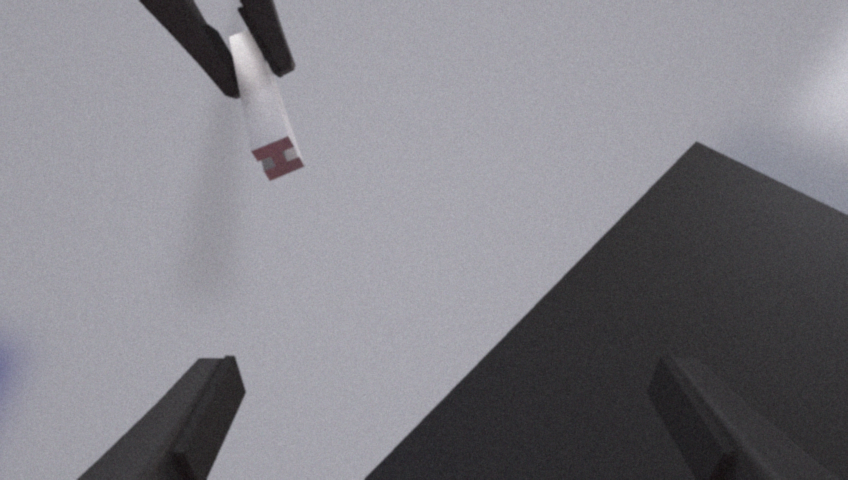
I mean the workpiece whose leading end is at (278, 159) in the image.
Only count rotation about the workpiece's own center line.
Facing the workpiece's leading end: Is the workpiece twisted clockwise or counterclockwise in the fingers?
Clockwise
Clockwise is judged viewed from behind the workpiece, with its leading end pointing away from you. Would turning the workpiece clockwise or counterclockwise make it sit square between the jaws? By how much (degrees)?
5° clockwise
